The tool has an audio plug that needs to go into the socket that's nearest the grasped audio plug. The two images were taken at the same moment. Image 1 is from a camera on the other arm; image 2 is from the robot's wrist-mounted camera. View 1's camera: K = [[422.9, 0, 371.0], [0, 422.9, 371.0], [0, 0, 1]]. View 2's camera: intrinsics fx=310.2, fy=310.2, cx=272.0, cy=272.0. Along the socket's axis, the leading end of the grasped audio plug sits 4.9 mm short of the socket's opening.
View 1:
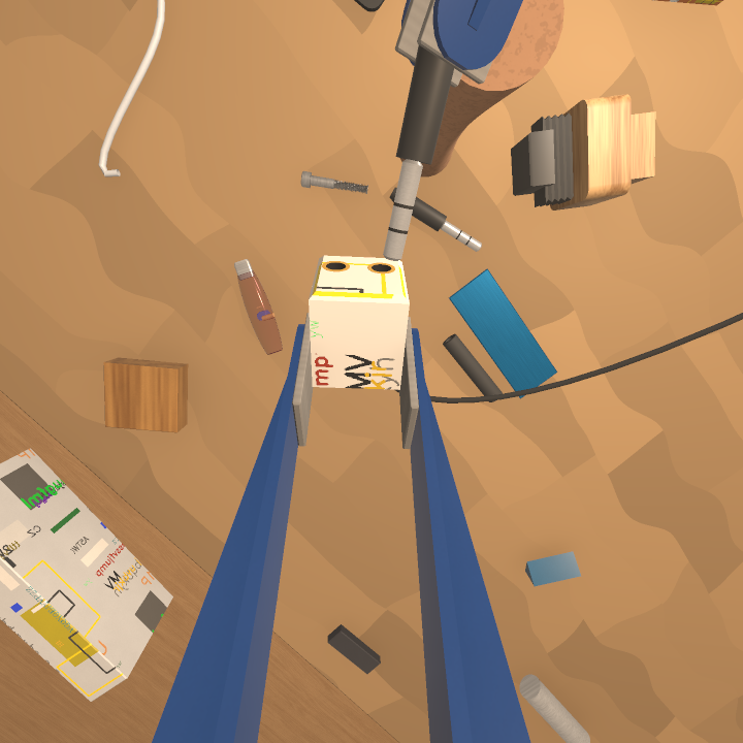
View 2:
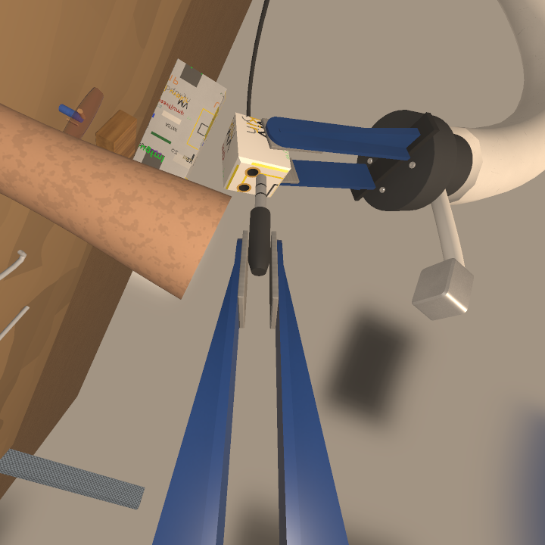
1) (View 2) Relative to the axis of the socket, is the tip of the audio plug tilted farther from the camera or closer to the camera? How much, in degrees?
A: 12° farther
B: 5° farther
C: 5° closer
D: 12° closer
A
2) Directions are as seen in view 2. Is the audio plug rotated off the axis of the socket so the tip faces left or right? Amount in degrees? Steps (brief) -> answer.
Tip at (261, 177)
50 mm back along its center line: (259, 242)
If it were straight, that would be at (268, 252)
The difference has a component of 8.3 px left
At about 1.9 px/mm, that's 8.3 / 1.9 = 4.4 mm
Its back end leans asin(4.4 / 50) = 5° that way, so its tip points right
Answer: 5° right
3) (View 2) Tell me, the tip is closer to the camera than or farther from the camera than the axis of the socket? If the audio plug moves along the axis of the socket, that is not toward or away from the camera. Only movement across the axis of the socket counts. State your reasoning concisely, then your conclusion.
View 2: tip at (261, 177), socket at (252, 172)
View 1: tip at (391, 259), socket at (381, 268)
Let g be the gap along the axis, d the offset away from view 2's camera, and s the offset to the right in view 2
s ≈ 4.9 mm
In view 2 it looks 3.1 mm out along the axis: 0.78 g + 0.63 d - 0.01 s = 3.1
In view 1 it looks 3.1 mm out along the axis: 0.93 g - 0.18 d - 0.33 s = 3.1
Solving: g = 4.9 mm, d = -1.0 mm
Answer: closer
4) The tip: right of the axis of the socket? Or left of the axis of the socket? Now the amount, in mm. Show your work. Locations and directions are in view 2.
Tip at (261, 177), socket at (252, 172)
Gap along the axis ≈ 4.9 mm
Pushed straight in, it lands at (260, 170)
Its miss has a component of 8.1 px right
Scale that way ≈ 1.65 px/mm
Offset = 8.1 / 1.65 = 4.9 mm
Answer: 4.9 mm right
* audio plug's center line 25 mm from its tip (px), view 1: (409, 178)
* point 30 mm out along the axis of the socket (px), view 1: (387, 174)
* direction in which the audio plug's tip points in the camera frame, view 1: [-0.20, 0.88, 0.43]
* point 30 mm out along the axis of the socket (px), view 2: (256, 215)
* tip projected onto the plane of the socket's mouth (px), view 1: (390, 273)
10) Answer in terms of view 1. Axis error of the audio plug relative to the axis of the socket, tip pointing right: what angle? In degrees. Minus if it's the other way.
-8
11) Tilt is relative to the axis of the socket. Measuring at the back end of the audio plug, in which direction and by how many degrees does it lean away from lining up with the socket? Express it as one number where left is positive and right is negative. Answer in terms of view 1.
-8°
